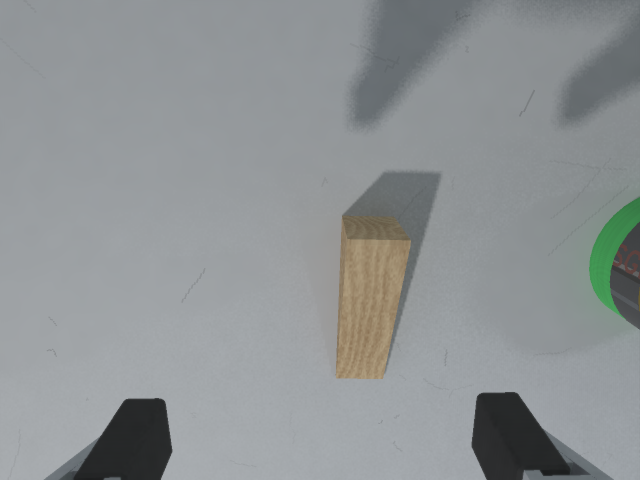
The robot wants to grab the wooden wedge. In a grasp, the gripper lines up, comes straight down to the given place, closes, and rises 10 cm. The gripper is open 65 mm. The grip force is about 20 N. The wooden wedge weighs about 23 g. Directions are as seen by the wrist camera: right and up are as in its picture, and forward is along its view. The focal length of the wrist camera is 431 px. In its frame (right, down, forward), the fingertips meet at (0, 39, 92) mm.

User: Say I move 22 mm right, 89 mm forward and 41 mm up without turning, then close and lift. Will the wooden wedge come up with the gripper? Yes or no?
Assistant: Yes

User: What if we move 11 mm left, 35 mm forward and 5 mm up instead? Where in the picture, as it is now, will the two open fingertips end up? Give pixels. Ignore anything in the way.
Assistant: (174, 358) and (395, 354)

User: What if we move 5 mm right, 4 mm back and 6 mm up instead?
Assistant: (189, 408) and (507, 402)

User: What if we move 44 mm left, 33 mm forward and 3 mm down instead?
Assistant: (59, 386) and (282, 382)

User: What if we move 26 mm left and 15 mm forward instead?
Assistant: (85, 400) and (347, 396)
